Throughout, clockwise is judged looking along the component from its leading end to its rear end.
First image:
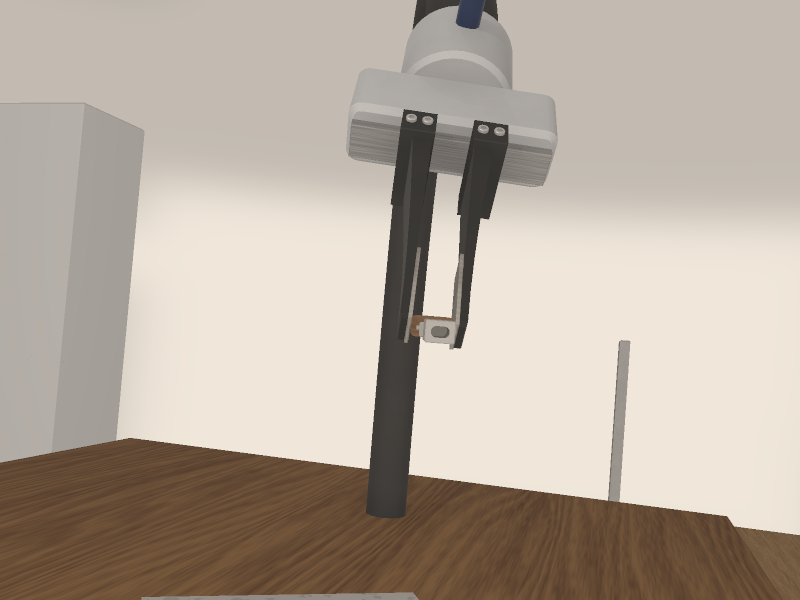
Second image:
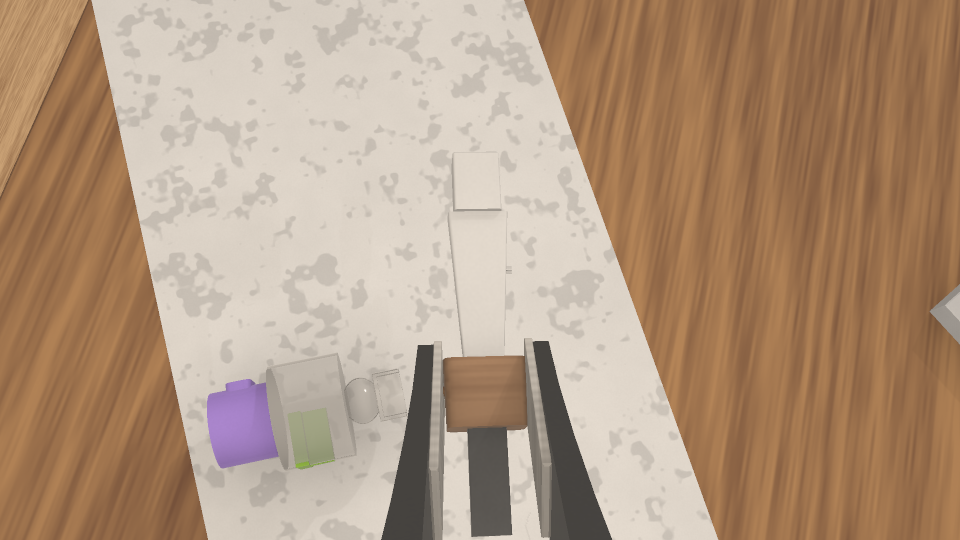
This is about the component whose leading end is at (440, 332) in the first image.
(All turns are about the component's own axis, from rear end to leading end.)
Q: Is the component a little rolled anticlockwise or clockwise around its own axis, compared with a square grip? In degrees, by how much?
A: anticlockwise, 4.0°
